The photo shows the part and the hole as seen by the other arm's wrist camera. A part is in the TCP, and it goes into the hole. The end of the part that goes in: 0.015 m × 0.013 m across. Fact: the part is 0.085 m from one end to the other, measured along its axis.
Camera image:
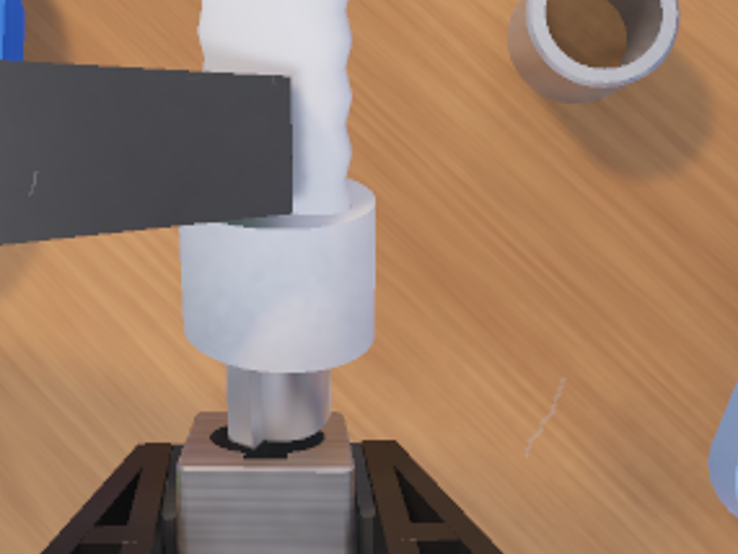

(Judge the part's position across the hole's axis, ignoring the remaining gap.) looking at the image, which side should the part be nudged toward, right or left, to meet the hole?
left

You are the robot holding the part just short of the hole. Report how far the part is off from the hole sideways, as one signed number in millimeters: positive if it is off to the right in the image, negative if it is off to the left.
+1.5 mm

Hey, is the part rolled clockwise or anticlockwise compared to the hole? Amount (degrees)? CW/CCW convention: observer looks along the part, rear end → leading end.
32° clockwise

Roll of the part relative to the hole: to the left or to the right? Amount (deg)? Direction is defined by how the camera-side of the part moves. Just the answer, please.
32° left

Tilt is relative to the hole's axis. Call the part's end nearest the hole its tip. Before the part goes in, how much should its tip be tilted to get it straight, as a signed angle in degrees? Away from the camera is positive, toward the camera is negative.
-17°

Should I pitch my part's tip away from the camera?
No.

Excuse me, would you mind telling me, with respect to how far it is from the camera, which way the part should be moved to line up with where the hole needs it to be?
Farther from the camera

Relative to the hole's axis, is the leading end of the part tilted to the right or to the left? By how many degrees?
0°

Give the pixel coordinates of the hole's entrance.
(267, 436)

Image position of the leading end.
(279, 413)

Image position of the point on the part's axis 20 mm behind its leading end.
(276, 265)

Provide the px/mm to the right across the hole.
7.8

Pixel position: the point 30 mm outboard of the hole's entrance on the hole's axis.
(264, 201)

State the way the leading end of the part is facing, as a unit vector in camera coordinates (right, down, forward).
[0.03, 0.97, 0.26]

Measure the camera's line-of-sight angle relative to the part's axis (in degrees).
58

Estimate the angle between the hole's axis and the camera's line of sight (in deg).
74

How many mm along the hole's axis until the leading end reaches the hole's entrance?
3.7 mm

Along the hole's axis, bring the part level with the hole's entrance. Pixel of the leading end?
(279, 442)

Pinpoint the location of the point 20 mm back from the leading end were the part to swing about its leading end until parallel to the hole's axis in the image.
(277, 253)

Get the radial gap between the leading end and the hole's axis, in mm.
3.1
